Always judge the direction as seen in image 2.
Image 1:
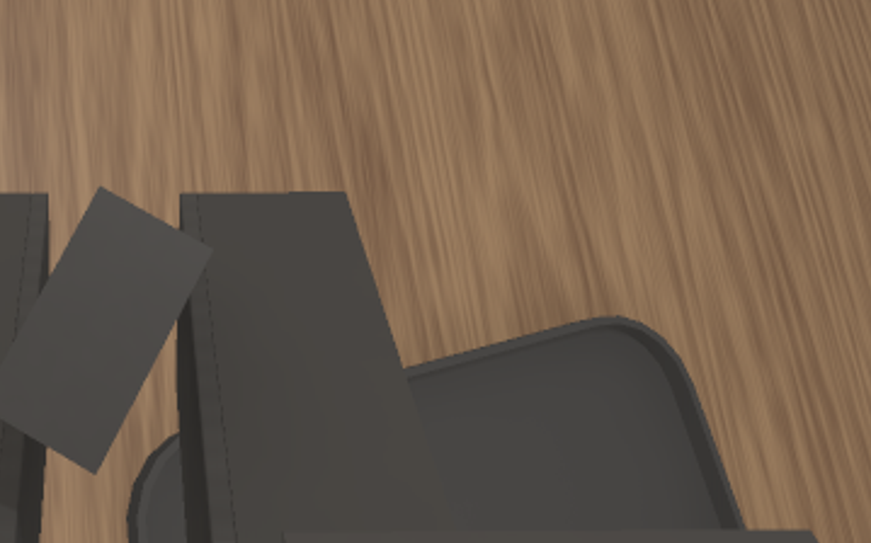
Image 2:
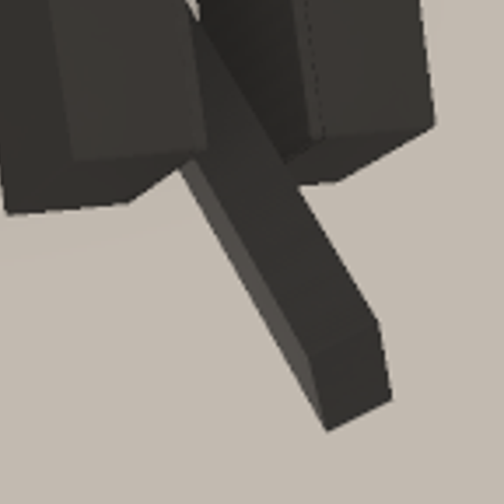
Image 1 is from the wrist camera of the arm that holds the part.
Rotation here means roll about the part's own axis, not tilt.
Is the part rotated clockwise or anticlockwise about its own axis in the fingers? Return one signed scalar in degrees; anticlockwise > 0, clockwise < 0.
29
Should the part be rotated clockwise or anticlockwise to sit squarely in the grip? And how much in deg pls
29° clockwise
